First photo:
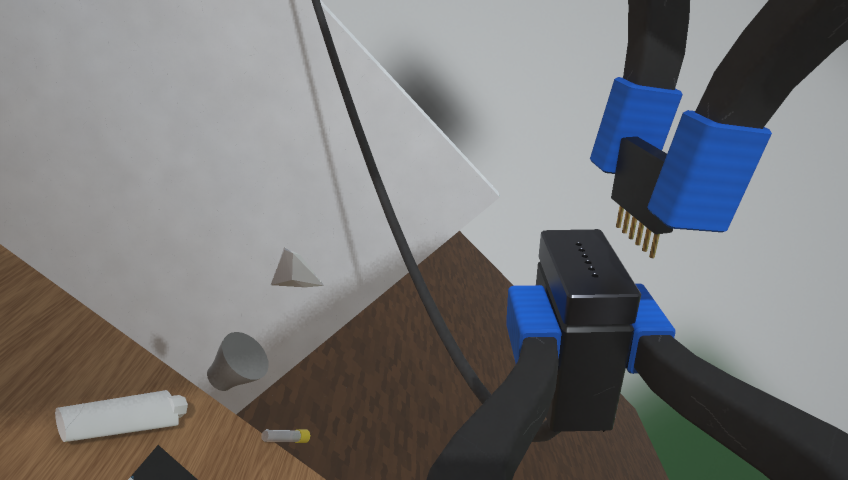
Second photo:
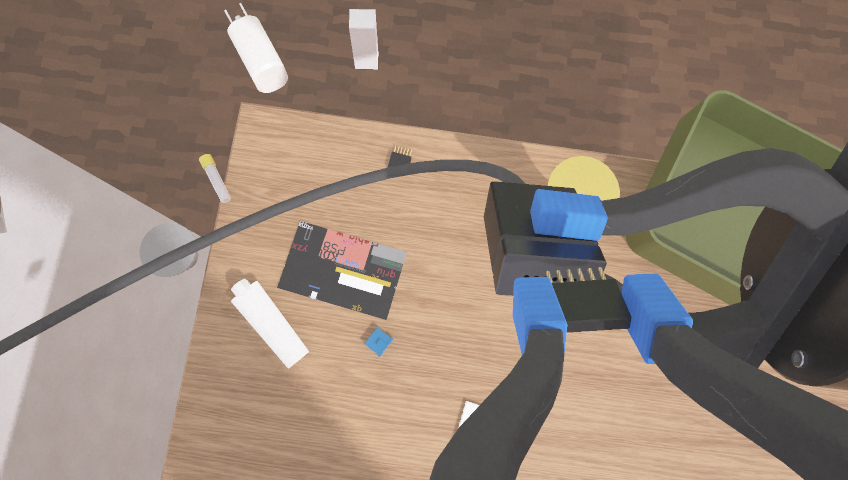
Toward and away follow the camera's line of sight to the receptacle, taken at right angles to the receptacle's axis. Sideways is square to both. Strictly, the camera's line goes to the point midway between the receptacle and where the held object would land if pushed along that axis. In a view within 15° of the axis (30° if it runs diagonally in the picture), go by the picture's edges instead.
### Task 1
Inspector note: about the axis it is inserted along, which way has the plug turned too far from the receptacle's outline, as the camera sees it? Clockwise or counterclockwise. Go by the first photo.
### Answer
counterclockwise

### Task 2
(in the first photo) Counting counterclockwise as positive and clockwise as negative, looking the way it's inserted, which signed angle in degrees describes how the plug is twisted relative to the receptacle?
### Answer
11°

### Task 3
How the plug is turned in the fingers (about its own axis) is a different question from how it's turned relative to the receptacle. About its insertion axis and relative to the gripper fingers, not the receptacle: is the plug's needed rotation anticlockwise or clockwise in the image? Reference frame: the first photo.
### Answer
clockwise

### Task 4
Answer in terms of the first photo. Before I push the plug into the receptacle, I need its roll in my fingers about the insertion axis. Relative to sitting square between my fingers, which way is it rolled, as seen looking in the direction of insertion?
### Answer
Counterclockwise

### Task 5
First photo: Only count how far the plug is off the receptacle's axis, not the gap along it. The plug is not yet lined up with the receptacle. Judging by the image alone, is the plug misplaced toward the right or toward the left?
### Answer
Toward the right

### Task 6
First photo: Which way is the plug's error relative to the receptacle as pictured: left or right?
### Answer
Right
